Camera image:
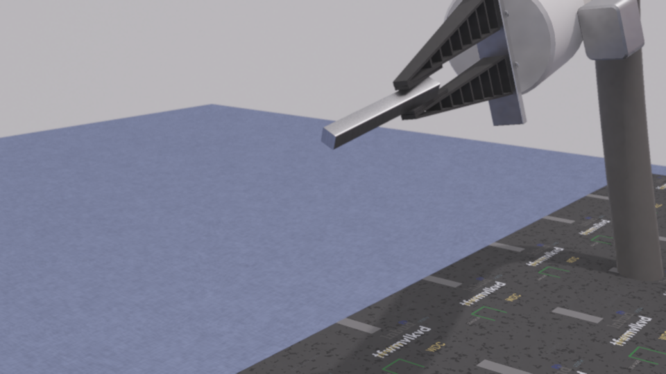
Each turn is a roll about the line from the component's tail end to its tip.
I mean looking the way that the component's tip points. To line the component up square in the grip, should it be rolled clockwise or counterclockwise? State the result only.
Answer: Clockwise
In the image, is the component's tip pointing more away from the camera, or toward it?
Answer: Toward
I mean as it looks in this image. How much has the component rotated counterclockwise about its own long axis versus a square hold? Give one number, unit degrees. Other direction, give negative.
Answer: -31
